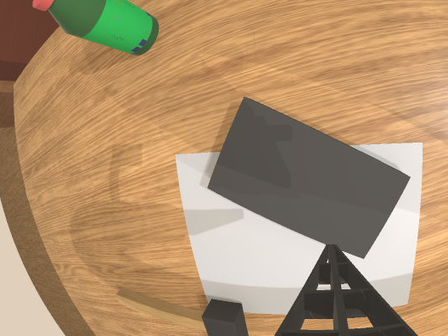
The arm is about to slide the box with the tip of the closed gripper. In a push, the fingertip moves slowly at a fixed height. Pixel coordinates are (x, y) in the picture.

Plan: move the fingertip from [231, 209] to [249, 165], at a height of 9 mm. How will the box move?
It slides, and turns clockwise by about 20° (seen from above).
